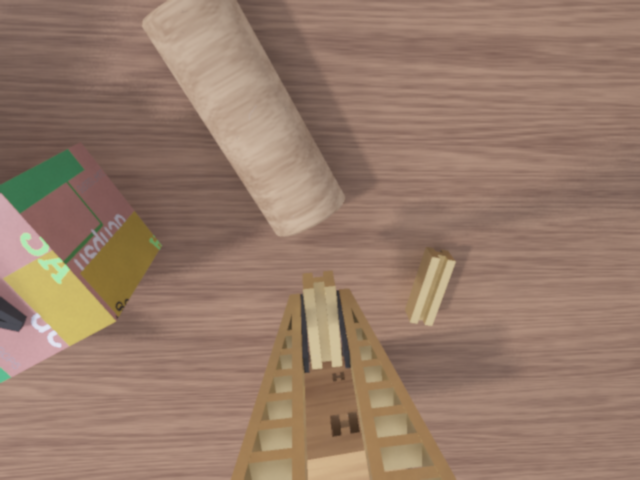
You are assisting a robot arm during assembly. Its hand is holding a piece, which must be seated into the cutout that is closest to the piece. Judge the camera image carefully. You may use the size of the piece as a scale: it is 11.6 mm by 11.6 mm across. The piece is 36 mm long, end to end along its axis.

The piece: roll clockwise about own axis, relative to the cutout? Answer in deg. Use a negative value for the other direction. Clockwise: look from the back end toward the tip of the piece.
0

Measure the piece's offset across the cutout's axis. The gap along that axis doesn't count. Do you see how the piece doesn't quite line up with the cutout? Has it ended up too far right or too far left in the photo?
It's ended up too far left.

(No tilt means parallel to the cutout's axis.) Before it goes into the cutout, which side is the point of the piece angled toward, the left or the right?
It's angled toward the left.

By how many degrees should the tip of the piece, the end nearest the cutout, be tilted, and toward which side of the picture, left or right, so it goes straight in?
4° to the right

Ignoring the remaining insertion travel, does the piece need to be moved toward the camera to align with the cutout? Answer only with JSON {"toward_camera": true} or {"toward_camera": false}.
{"toward_camera": true}

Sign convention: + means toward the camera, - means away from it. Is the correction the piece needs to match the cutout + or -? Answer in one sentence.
The correction is +.

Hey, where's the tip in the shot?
(326, 357)

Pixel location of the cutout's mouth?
(344, 423)

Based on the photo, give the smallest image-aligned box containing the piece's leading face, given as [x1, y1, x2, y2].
[311, 347, 341, 369]

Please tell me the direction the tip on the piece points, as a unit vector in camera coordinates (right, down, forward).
[0.08, 0.90, 0.42]

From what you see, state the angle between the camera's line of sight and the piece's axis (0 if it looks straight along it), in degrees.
51°

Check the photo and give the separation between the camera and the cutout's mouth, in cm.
21.8 cm
